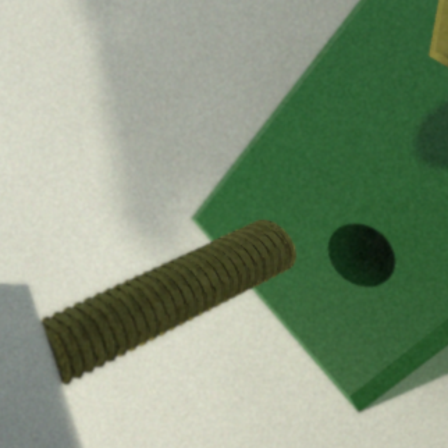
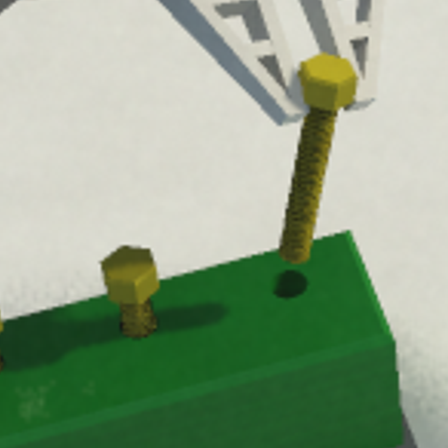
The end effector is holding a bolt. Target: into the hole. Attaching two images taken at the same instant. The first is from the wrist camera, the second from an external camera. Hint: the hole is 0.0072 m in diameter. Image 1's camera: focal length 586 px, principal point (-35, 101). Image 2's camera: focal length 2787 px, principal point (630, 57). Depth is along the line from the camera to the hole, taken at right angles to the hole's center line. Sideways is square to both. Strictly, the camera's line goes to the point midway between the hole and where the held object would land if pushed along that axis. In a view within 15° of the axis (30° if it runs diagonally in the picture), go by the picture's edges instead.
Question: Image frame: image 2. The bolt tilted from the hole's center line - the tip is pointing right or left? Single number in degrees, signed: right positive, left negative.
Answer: -14
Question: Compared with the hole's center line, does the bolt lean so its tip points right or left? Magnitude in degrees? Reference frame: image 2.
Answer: Left, 14°
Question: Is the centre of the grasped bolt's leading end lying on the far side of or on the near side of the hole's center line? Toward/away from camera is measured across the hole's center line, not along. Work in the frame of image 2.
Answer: Near side
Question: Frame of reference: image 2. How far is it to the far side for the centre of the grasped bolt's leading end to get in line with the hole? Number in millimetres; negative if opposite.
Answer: 3.3
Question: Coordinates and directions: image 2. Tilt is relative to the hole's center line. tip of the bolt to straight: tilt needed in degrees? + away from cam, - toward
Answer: +8°
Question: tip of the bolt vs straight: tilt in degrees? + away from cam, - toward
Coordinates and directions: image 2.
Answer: -8°
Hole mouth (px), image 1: (360, 254)
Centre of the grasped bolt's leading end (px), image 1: (272, 244)
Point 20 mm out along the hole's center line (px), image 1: (253, 273)
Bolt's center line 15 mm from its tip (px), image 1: (172, 293)
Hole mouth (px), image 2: (288, 284)
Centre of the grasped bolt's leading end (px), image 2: (293, 254)
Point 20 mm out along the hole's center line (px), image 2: (280, 212)
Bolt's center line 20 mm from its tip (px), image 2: (310, 169)
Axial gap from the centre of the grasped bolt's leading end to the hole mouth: 11.6 mm
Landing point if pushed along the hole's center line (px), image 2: (298, 296)
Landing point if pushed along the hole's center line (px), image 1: (330, 236)
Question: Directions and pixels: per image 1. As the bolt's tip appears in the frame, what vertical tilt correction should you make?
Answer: Tip tilted down
